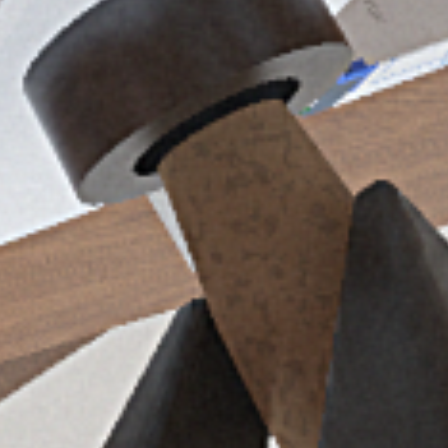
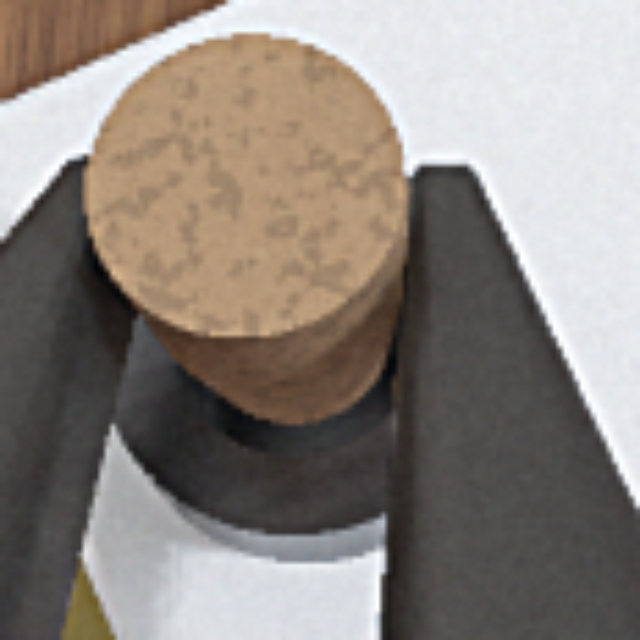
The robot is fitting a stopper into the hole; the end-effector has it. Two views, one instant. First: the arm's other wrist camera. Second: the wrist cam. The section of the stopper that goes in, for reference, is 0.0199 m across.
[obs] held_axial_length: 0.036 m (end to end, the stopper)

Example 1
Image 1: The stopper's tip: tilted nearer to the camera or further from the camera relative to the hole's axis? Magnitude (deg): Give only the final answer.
0 deg
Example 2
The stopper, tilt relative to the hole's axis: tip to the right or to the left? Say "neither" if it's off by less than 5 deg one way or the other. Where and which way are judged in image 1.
neither
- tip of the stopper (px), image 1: (221, 137)
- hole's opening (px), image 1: (217, 127)
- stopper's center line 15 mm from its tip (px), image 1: (289, 261)
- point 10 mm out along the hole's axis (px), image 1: (261, 209)
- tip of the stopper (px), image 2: (295, 332)
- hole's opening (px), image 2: (295, 336)
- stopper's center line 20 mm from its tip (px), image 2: (269, 257)
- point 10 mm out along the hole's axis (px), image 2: (283, 300)
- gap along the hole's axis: 1 mm
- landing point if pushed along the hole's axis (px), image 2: (296, 336)
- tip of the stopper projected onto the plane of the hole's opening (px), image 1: (216, 128)
